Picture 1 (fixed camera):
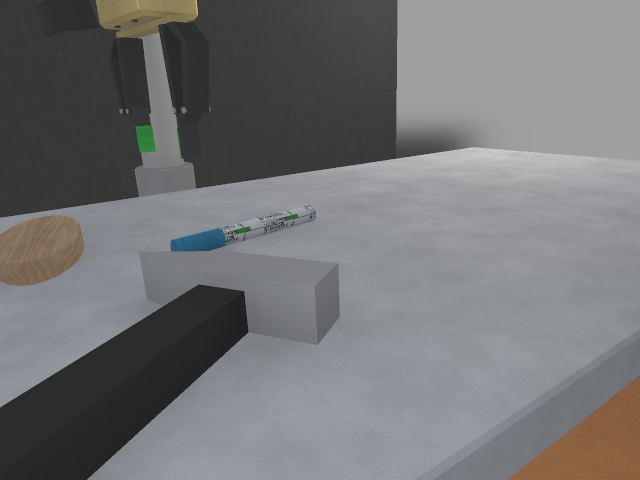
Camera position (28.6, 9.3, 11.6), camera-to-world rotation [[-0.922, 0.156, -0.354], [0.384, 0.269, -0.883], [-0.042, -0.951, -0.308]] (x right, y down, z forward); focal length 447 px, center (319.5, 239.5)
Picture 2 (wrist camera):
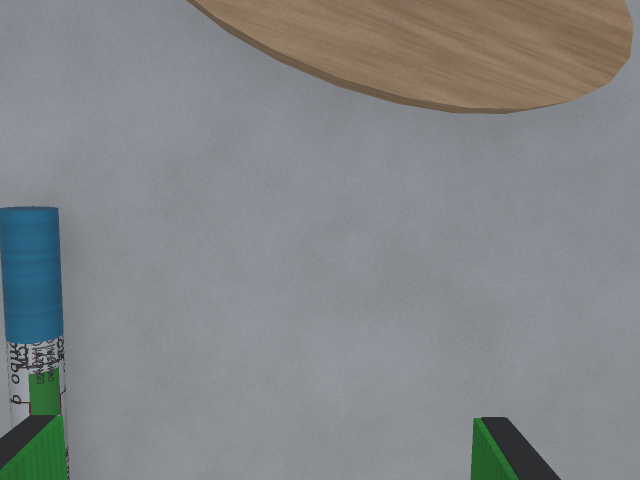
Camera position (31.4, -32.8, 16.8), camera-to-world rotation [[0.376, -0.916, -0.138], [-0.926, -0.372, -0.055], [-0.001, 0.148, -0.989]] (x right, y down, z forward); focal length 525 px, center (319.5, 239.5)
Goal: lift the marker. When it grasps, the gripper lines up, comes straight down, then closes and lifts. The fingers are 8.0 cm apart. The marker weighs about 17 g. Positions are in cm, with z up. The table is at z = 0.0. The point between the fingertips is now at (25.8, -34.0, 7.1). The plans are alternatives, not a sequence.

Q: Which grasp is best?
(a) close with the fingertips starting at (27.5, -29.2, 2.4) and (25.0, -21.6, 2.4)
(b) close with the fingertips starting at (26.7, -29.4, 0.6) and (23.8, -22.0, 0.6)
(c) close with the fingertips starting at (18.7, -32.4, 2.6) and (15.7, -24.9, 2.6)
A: (b)

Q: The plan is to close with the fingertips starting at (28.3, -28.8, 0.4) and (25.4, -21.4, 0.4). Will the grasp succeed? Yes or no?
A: Yes

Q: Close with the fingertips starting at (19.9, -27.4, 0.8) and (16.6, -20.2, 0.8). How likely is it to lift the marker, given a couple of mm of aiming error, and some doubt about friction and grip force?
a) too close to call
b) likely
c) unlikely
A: c

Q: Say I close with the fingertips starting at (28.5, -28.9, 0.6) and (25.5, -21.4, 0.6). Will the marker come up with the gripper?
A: Yes.

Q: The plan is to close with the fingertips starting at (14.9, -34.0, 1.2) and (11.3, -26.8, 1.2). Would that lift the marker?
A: No
